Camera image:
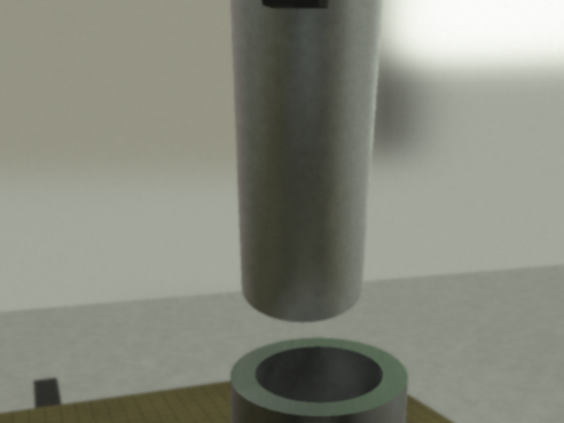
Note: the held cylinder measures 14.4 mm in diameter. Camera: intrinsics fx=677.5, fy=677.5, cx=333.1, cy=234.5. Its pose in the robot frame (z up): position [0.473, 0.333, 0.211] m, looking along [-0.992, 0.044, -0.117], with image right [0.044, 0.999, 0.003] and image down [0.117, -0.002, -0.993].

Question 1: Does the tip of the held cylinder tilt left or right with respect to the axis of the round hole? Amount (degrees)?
0.7° left

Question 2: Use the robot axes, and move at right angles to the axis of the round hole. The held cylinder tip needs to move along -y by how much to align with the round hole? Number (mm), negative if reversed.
-2.0

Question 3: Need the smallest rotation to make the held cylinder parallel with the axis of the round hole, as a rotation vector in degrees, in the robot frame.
[1, -17, 0]

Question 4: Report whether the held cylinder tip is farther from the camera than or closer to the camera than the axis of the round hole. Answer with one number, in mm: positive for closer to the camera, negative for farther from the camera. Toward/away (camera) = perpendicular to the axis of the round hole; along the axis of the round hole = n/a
-4.8

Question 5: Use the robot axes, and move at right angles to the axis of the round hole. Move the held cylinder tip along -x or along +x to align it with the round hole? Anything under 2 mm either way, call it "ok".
+x

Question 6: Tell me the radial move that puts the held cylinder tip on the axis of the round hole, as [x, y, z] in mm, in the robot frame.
[4.8, 2.0, -0.6]

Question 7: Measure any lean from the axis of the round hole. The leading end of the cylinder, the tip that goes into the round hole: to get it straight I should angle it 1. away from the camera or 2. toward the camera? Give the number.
2

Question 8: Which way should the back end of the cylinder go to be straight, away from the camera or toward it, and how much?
Away from the camera, 16.9 degrees.

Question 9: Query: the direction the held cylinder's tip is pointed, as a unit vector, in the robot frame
[-0.41, -0.02, -0.91]

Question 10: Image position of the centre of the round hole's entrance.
(319, 372)

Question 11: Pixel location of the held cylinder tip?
(302, 284)

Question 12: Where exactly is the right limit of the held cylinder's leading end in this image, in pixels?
(362, 285)

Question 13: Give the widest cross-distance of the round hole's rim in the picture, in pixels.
128

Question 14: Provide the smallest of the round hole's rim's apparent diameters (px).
56

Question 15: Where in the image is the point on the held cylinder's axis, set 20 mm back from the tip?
(304, 127)

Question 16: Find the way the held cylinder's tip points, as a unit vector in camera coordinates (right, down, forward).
[-0.04, 0.86, 0.51]

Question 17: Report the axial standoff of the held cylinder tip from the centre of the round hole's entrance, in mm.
9.0

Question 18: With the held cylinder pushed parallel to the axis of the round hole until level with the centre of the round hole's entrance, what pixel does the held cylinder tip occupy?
(301, 354)

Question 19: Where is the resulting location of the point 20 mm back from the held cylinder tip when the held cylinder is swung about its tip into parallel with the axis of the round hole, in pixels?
(303, 115)
